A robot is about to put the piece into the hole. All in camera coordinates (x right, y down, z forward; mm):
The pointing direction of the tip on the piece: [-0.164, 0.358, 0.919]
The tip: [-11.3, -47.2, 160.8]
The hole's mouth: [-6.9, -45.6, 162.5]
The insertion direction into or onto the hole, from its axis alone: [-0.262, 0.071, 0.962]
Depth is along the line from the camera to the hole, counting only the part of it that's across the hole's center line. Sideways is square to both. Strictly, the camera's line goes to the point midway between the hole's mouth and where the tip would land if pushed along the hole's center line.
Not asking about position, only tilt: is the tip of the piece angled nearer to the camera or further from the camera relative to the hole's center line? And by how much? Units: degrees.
12° nearer
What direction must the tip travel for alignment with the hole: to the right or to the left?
Right
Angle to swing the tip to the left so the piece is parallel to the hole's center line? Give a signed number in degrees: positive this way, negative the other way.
+13
